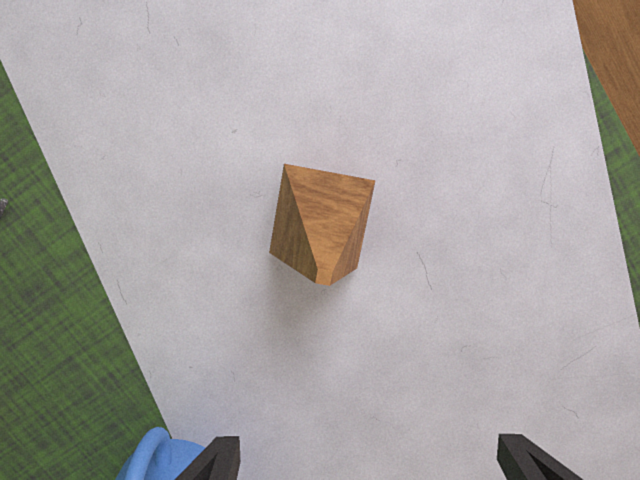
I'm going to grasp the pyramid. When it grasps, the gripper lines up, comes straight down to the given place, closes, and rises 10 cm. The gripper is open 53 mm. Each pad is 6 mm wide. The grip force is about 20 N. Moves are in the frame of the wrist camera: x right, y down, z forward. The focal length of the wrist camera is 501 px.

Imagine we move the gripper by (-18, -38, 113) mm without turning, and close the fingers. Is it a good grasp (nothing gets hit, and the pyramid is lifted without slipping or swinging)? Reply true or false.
true

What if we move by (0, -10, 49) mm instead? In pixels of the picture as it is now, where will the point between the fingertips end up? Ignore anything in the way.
(353, 346)

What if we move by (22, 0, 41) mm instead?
(431, 389)
